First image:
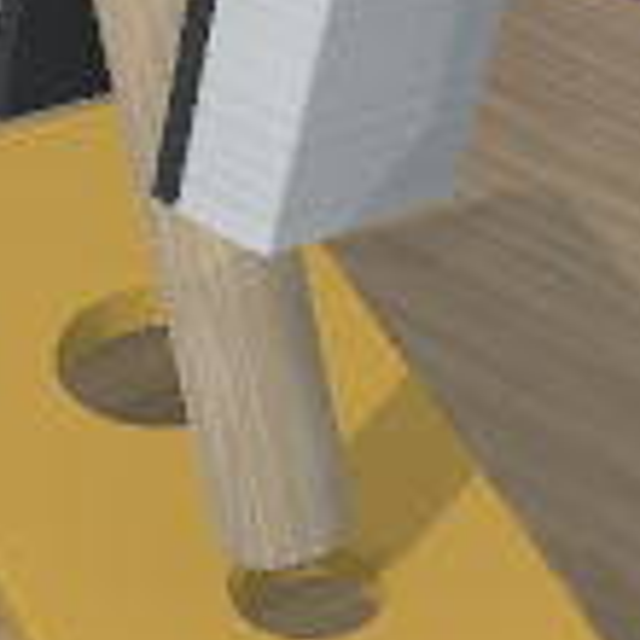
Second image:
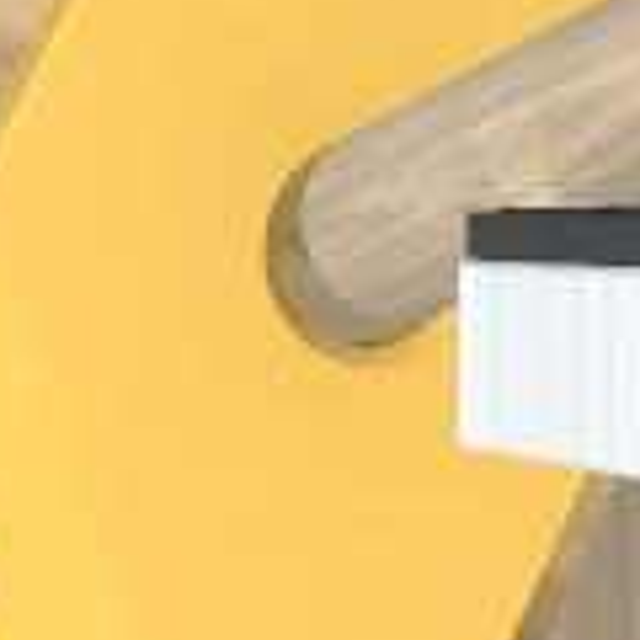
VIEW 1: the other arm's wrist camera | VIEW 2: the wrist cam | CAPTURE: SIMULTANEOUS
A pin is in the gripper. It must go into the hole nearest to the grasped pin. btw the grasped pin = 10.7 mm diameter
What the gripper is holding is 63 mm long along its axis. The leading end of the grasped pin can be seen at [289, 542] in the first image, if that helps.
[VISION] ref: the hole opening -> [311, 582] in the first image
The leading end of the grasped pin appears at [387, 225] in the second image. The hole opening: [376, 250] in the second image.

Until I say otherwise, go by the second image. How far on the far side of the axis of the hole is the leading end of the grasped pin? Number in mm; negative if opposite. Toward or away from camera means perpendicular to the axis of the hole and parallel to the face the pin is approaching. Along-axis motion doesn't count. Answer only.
-0.9
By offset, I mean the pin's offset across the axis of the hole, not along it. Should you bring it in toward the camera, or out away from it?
Out away from it
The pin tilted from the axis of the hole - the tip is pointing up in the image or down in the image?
down
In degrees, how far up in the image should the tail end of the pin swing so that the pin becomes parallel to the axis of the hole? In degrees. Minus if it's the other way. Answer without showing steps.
-10.5
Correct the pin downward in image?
Yes
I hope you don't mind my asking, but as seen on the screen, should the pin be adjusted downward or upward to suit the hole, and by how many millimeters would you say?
Downward, 1.4 mm
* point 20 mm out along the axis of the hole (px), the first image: [304, 383]
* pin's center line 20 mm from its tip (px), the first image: [242, 324]
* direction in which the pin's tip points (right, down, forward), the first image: [0.12, 0.82, 0.56]
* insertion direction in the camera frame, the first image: [-0.03, 0.76, 0.65]
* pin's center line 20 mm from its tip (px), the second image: [525, 162]
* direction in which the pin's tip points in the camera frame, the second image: [-0.41, 0.18, 0.89]
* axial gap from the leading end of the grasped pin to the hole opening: 3.8 mm
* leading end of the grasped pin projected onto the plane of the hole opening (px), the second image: [363, 223]
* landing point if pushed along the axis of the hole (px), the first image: [290, 579]
